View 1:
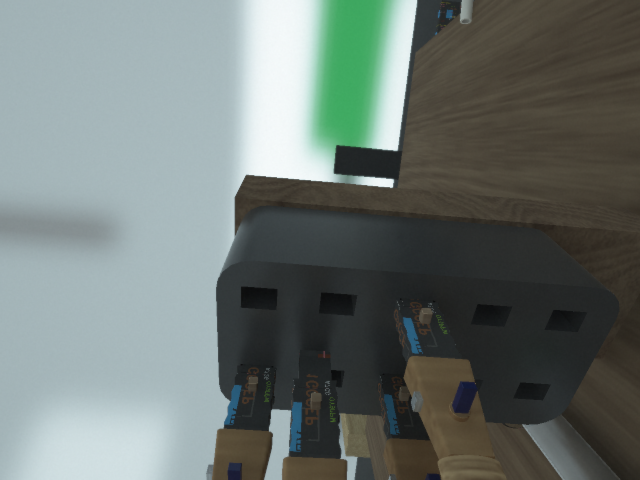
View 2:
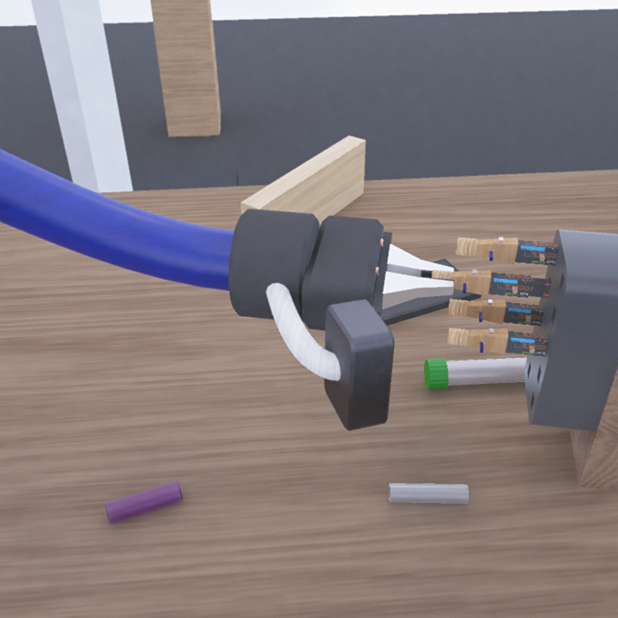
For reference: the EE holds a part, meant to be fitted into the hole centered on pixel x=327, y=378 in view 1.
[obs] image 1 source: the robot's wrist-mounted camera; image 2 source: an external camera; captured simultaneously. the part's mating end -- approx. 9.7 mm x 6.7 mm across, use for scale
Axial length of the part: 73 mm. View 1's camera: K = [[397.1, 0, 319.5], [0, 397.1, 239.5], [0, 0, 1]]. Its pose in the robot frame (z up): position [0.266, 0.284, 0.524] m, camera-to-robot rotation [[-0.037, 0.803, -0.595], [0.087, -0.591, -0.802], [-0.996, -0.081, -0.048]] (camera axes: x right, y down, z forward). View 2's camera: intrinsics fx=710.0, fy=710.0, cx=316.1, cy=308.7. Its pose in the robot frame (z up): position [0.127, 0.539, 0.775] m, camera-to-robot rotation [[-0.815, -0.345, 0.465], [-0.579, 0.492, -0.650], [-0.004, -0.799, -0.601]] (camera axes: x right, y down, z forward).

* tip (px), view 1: [314, 357]
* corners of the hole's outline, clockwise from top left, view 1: [312, 368], [344, 370], [341, 387], [310, 385]
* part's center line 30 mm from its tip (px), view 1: [314, 443]
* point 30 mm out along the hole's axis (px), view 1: [329, 462]
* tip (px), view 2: [548, 288]
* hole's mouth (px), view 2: [548, 286]
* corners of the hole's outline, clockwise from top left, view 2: [549, 275], [551, 282], [547, 296], [546, 289]
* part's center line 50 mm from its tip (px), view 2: [468, 281]
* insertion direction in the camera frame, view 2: [0.99, 0.10, -0.14]
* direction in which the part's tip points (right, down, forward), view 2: [0.98, 0.10, -0.15]
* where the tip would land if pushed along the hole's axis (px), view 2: [552, 288]
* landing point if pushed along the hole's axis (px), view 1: [314, 353]
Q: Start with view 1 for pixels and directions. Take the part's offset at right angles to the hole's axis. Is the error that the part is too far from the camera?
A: No
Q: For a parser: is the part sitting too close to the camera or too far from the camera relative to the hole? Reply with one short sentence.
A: It is too close to the camera.
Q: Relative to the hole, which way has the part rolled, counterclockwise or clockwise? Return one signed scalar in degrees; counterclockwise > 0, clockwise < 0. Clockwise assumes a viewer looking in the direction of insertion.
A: 0
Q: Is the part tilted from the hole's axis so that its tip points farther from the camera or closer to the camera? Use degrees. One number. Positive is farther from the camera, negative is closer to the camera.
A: -1
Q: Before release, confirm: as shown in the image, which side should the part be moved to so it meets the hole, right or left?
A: Right
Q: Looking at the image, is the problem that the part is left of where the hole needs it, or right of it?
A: It's left of it.
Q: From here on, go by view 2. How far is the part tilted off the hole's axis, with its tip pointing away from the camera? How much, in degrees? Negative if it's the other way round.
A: -1
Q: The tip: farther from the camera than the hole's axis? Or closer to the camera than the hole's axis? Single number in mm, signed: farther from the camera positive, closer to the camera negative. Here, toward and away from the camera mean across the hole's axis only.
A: -12
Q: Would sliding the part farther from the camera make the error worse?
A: No
